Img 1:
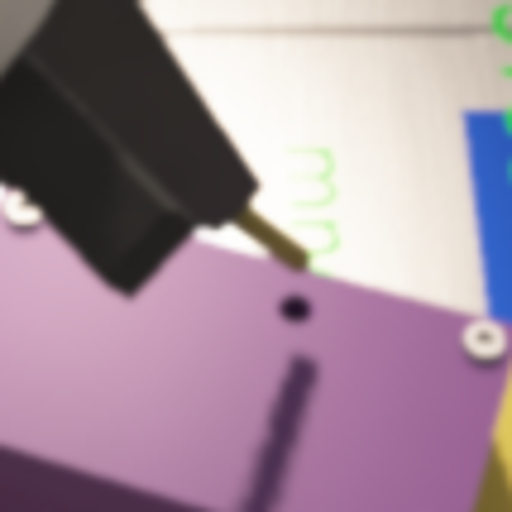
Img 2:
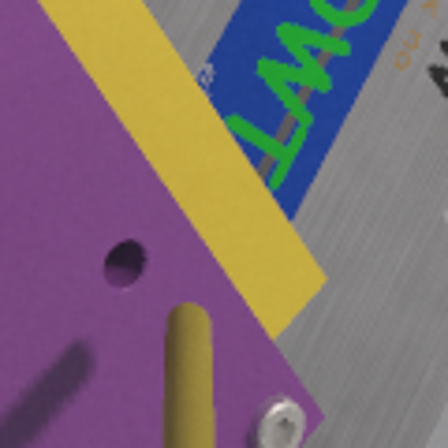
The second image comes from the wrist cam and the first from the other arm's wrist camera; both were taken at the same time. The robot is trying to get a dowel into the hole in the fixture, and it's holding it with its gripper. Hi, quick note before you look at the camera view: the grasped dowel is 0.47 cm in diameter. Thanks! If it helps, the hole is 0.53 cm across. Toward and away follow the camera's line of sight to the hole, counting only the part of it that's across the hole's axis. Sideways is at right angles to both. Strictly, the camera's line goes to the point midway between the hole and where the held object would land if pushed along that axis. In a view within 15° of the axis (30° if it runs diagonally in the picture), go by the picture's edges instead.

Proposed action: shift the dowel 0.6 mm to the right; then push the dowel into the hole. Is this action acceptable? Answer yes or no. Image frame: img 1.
No. Tilt the dowel's rear end 20° to the right and 23° further from the camera, pivoting on its tip. Then make that move, and guide it straight in.

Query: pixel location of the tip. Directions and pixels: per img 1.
(299, 258)

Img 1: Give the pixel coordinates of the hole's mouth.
(296, 309)

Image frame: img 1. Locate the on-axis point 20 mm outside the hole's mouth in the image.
(306, 239)

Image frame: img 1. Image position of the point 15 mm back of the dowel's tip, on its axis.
(268, 235)

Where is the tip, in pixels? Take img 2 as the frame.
(188, 325)

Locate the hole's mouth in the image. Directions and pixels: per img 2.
(125, 266)

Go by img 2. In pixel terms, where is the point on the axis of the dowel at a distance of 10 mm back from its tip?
(188, 384)

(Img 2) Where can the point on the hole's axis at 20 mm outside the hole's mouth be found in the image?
(220, 358)

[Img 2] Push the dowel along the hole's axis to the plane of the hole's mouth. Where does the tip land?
(122, 261)

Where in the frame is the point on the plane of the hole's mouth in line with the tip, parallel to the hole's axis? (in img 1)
(292, 307)

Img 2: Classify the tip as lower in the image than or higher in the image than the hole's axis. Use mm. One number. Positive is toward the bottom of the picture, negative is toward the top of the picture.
-0.1

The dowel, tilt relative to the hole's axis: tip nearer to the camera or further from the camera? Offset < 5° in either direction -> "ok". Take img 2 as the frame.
further

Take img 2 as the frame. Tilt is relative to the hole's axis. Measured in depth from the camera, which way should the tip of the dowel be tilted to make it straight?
Toward the camera
